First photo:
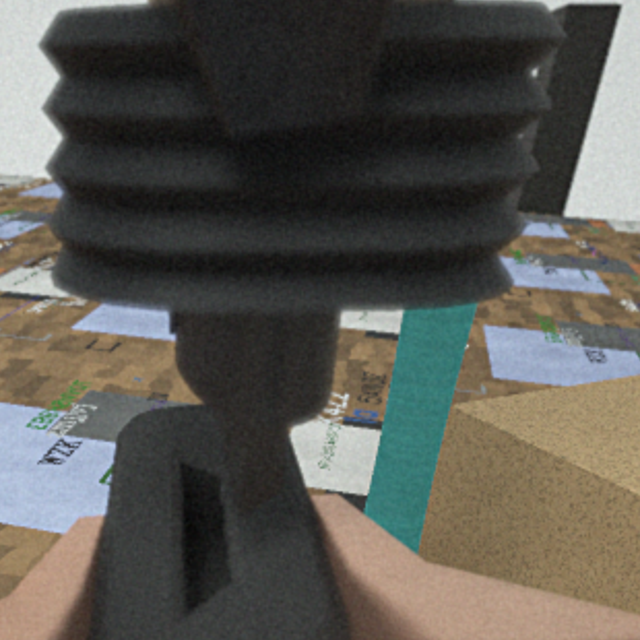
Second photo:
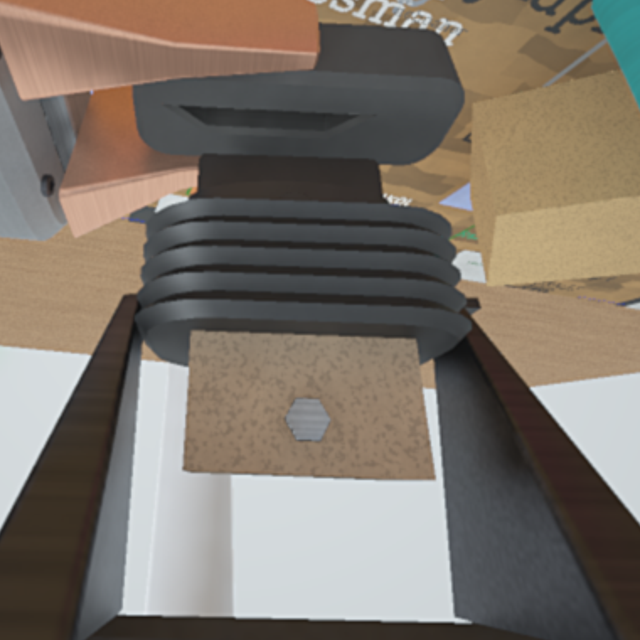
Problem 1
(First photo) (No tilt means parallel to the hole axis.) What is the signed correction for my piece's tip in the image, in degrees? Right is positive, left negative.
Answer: 6°
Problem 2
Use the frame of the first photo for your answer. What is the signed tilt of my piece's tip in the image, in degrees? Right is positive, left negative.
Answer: -6°
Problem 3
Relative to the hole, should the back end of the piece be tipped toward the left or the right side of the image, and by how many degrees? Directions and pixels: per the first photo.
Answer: Toward the left side, 6 degrees
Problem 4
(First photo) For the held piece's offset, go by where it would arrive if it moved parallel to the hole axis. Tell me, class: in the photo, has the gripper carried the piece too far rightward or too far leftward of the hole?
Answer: It has carried it too far rightward.
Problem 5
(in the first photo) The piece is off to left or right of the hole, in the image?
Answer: Right
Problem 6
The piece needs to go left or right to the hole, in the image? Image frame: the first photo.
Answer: Left
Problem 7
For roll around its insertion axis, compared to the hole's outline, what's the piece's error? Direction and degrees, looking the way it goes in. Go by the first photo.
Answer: Counterclockwise 2°
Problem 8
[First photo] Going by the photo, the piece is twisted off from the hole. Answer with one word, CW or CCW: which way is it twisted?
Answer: CCW
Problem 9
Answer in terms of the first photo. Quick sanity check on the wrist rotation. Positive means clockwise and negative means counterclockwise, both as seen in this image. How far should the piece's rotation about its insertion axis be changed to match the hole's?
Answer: 2°
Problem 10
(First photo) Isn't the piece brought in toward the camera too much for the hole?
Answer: No
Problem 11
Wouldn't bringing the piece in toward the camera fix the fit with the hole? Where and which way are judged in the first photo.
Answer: Yes
